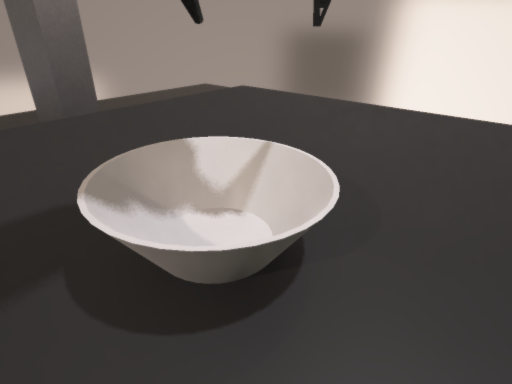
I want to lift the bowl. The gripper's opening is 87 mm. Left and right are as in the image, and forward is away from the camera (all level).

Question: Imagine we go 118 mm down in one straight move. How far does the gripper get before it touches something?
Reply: About 100 mm
